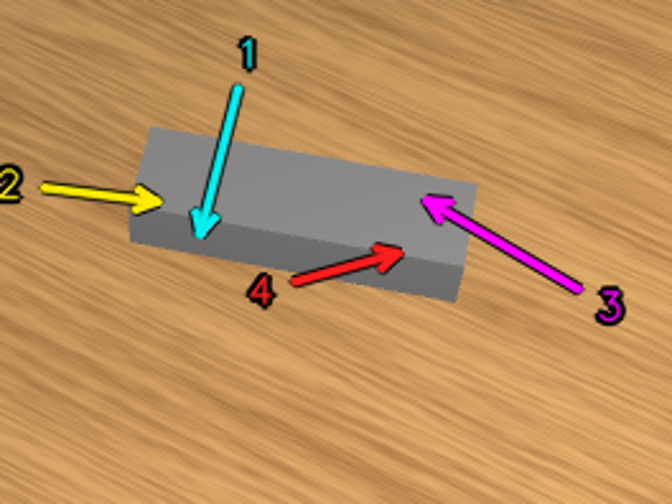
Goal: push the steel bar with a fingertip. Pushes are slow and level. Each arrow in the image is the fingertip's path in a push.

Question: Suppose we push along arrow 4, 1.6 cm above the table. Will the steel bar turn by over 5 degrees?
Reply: Yes

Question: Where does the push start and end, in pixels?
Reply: From (294, 281) to (398, 253)
